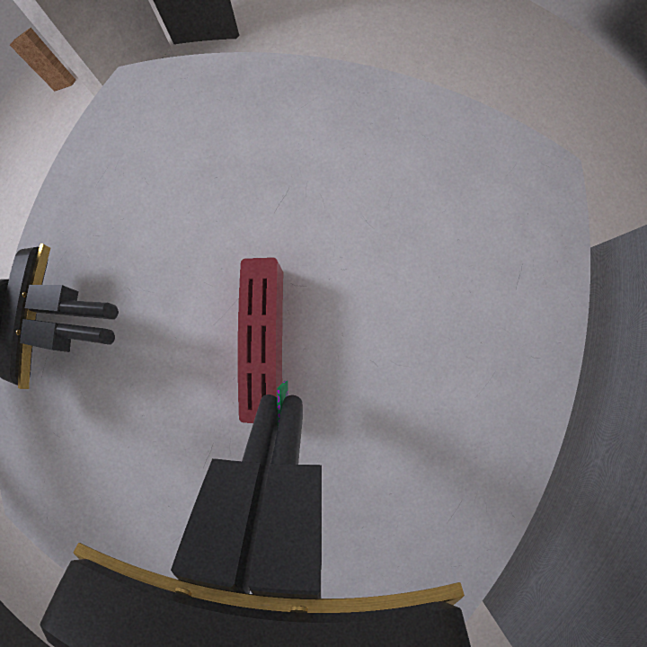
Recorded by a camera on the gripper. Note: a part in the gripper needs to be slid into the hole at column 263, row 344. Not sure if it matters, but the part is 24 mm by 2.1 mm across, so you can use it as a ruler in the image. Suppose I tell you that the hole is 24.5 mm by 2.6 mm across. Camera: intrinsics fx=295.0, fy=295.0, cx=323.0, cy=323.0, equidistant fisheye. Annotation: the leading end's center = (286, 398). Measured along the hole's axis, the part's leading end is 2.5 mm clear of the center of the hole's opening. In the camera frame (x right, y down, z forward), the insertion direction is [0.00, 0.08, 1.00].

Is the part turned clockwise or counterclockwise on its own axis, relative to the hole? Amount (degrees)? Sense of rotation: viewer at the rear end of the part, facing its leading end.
0 degrees
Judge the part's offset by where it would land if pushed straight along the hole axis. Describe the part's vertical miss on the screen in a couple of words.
Too far down
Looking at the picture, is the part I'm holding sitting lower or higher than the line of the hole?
lower
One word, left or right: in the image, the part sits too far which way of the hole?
right
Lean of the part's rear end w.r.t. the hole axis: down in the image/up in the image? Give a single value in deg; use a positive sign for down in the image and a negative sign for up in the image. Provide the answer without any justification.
1
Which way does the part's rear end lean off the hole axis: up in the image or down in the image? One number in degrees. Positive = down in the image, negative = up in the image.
1
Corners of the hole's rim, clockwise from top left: (261, 325), (265, 325), (265, 363), (261, 363)
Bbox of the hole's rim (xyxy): [261, 325, 265, 363]
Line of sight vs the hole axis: 12 degrees
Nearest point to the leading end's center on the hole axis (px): (262, 344)
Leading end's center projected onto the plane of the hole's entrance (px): (286, 398)
